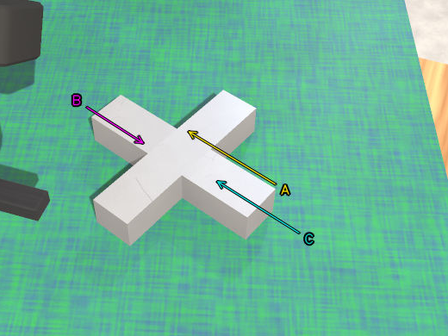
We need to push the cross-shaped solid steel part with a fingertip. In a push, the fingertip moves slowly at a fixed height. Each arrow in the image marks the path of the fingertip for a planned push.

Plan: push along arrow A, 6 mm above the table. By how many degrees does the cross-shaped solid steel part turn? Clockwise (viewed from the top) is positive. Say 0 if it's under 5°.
-29
